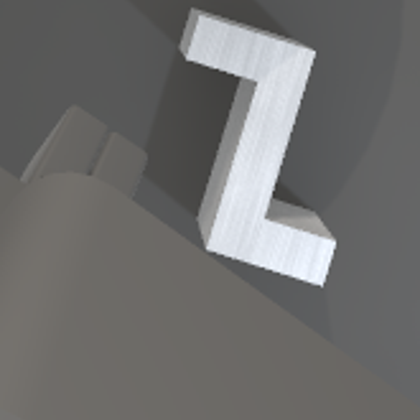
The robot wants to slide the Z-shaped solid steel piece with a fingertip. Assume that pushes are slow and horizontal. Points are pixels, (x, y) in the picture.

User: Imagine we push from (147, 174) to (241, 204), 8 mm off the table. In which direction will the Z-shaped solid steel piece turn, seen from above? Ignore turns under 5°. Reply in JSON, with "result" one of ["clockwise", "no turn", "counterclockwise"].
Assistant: {"result": "counterclockwise"}
